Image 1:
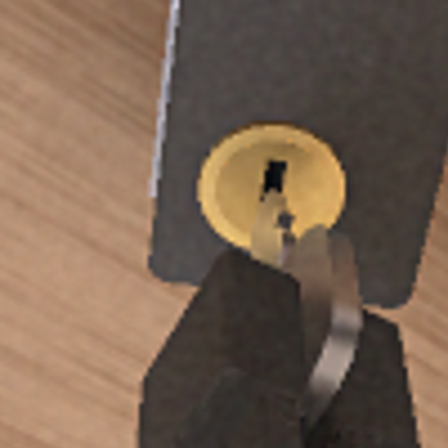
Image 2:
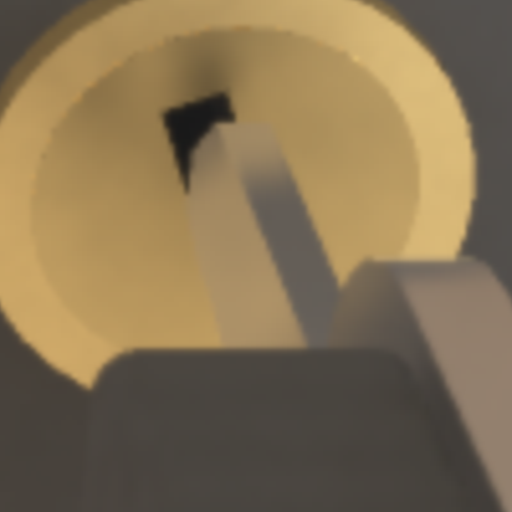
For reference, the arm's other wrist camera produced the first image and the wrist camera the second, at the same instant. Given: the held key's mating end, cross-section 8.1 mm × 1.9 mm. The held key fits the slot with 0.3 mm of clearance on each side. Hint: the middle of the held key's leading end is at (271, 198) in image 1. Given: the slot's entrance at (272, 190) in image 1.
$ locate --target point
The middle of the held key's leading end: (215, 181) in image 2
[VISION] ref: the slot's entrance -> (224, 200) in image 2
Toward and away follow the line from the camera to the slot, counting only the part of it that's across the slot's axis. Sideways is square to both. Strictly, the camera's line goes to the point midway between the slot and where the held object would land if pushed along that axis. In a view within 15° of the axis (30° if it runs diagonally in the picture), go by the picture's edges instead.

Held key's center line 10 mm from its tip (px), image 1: (274, 240)
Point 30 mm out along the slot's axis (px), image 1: (276, 333)
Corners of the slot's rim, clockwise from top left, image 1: (267, 158), (287, 161), (276, 222), (257, 219)
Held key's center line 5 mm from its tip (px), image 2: (243, 251)
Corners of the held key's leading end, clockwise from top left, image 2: (192, 151), (244, 151), (238, 210), (186, 210)
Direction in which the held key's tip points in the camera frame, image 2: [0.00, -0.44, 0.90]
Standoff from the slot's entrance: 0 mm
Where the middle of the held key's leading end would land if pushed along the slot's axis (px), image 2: (214, 178)
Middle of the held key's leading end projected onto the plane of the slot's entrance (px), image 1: (271, 197)
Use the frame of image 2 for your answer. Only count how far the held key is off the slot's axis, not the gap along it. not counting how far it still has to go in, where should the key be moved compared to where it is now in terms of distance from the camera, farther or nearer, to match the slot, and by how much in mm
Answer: farther, 1 mm
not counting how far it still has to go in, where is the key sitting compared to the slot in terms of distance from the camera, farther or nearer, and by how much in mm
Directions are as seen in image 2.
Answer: nearer, 1 mm
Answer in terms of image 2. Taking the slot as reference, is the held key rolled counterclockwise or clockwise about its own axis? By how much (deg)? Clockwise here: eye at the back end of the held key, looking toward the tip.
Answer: 20° clockwise
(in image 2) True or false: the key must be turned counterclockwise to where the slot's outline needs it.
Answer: True
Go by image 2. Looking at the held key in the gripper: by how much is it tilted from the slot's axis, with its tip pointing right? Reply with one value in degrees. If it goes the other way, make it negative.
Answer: 1
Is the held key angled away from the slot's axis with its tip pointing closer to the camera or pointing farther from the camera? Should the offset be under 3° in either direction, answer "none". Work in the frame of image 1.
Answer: none
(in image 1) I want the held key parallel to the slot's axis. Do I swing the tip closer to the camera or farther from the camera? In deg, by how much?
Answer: 1° closer
